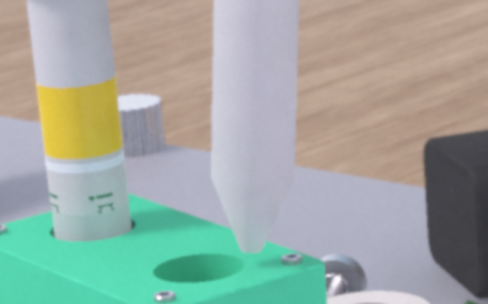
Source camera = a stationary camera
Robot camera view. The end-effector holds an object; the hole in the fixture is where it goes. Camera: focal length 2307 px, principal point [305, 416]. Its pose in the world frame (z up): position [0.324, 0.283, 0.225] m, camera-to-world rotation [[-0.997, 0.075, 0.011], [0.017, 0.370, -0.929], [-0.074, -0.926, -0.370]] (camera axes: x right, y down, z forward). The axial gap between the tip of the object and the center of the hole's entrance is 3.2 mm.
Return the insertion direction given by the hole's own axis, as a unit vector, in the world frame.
[0.00, 0.00, -1.00]
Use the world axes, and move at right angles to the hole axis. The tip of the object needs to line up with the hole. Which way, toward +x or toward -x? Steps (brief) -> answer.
Move to the right ≈ -11.0 mm, along [-1.00, -0.04, 0.00]
Move further from the camera ≈ 1.6 mm, along [0.04, -1.00, 0.00]
x: -11.0 × -1.0 + 1.6 × 0.04 = 11.1 mm
=> +x
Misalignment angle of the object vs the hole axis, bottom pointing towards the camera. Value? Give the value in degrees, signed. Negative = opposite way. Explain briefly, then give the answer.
Bottom at [251, 250]
30 mm back along its center line: [254, 104]
If it were straight, that would be at [238, 107]
The difference has a component of 2.6 px further from the camera
At about 1.22 px/mm, that's 2.6 / 1.22 = 2.1 mm
Its top leans asin(2.1 / 30) = 4° that way, so its bottom points nearer to the camera
=> 4
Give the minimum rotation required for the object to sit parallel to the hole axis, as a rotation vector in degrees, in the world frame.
[-4, 6, 0]
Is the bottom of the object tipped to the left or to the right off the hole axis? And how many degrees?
6° left
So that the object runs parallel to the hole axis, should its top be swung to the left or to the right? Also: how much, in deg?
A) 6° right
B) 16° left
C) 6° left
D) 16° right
C
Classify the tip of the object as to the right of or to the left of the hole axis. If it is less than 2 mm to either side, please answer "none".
Right
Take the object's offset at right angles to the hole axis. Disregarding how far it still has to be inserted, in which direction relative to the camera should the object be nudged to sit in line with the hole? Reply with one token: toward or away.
away
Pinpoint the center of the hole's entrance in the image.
[198, 268]
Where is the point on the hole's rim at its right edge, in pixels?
[244, 264]
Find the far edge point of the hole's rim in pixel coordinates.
[198, 254]
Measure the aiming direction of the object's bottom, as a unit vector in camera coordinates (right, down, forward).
[-0.03, 0.95, 0.30]
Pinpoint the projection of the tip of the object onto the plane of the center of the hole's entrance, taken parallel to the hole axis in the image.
[252, 265]
